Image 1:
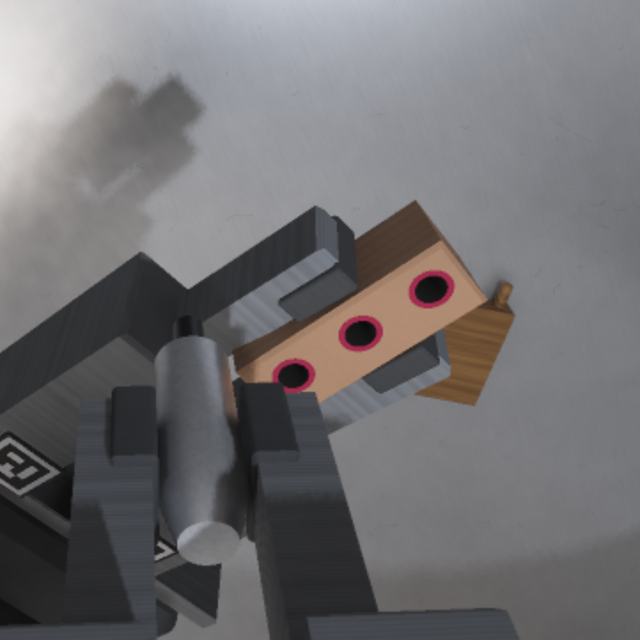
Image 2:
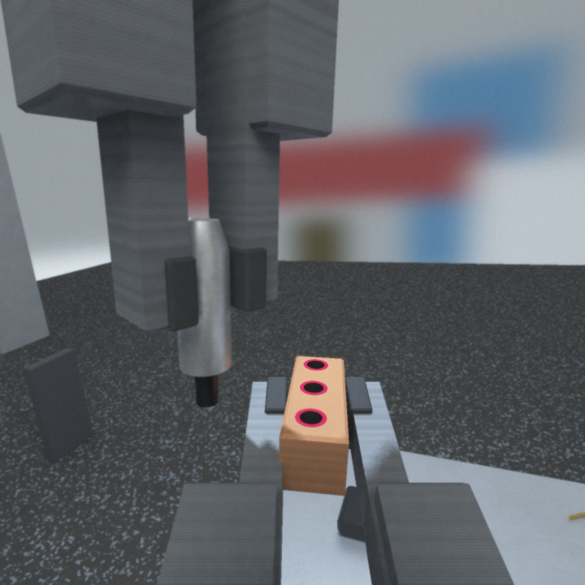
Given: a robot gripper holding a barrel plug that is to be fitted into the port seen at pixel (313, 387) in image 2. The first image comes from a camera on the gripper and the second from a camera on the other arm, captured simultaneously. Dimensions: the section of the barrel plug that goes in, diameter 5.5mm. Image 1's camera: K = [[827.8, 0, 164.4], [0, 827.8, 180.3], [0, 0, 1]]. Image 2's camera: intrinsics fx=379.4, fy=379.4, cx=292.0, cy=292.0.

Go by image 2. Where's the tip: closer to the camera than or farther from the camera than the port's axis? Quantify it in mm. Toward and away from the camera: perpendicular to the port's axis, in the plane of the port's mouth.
17 mm closer
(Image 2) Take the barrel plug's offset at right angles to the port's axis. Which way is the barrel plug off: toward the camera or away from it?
Toward the camera, 17 mm.
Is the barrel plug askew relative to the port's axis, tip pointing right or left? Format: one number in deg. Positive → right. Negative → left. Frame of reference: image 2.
0
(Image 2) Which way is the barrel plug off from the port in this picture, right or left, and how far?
Left, 29 mm
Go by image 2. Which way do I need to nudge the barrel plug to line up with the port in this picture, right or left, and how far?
Right, 29 mm
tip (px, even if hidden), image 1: (187, 325)
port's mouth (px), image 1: (360, 333)
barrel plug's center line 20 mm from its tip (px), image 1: (195, 404)
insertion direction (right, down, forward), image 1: [-0.03, -0.45, 0.89]
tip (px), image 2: (207, 404)
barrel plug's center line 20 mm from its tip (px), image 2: (204, 329)
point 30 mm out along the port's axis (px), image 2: (317, 291)
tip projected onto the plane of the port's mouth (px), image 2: (208, 423)
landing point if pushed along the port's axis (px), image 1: (185, 307)
